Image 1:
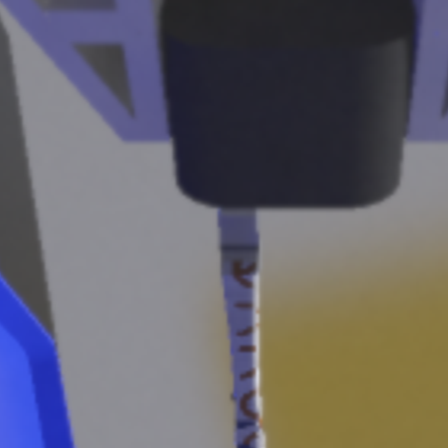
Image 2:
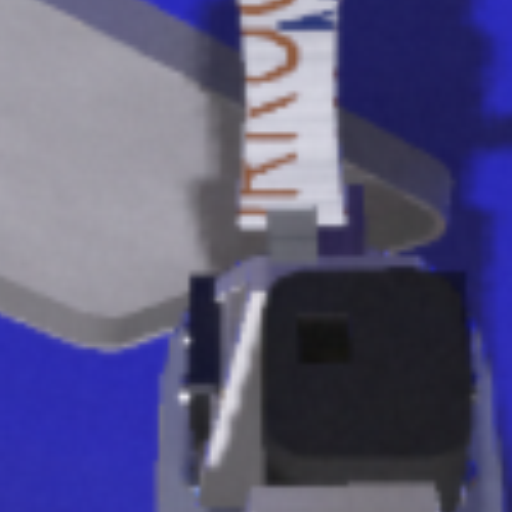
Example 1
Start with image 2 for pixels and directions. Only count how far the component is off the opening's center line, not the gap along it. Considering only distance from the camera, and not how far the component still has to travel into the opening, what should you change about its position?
Move it closer to the camera

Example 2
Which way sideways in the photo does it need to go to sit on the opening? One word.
right

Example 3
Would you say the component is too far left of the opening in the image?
Yes
